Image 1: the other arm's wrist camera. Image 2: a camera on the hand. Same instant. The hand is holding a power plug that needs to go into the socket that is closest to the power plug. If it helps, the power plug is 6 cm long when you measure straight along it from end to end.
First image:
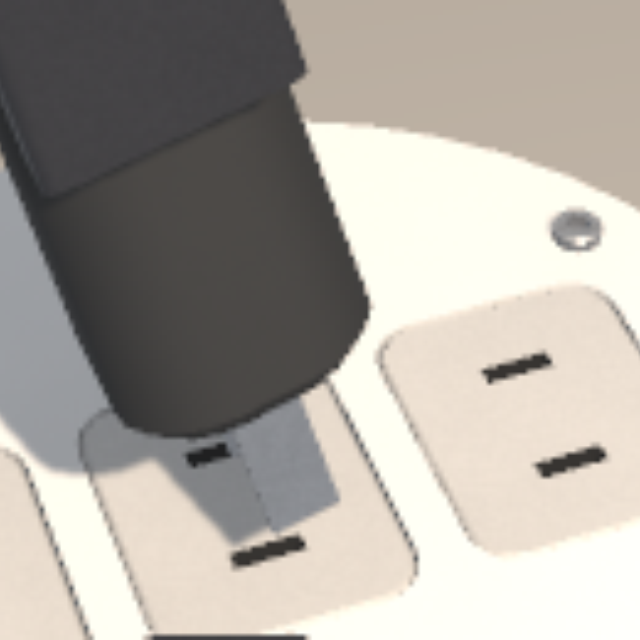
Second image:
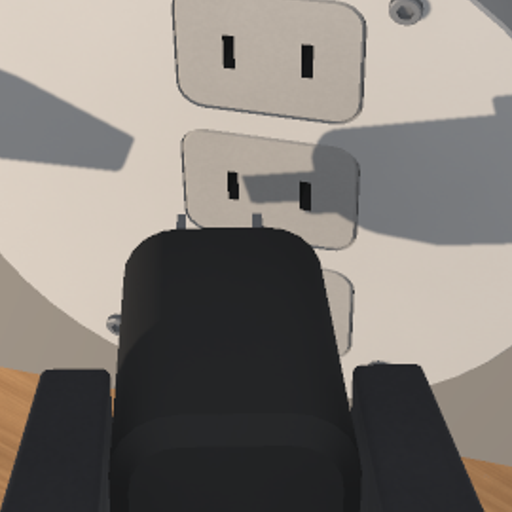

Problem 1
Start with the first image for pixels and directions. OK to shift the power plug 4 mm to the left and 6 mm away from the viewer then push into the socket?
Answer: Not yet. Swing the power plug's back end 18° to the right and 10° toward the viewer, pivoting on its tip. Then make that move, and push it straight in.

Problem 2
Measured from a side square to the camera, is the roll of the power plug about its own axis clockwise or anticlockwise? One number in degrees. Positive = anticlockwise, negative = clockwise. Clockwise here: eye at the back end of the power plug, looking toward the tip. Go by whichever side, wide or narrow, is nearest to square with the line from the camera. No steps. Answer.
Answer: 5

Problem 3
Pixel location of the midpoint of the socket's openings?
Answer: (244, 500)

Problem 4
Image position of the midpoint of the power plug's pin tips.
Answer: (284, 478)

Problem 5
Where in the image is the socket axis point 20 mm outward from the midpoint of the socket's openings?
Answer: (243, 334)

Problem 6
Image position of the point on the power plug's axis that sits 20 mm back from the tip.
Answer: (211, 292)

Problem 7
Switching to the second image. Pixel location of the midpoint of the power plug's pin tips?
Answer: (219, 228)

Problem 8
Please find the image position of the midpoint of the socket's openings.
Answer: (269, 191)

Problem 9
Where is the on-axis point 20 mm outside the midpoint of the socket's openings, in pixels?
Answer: (246, 280)

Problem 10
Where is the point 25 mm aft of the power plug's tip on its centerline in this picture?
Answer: (224, 322)

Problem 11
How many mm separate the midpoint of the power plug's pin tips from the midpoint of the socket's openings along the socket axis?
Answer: 9 mm

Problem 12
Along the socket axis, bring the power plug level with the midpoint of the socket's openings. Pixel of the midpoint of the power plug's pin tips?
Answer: (230, 191)

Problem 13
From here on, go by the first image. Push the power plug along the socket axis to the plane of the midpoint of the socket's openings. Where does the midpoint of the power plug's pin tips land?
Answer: (284, 551)
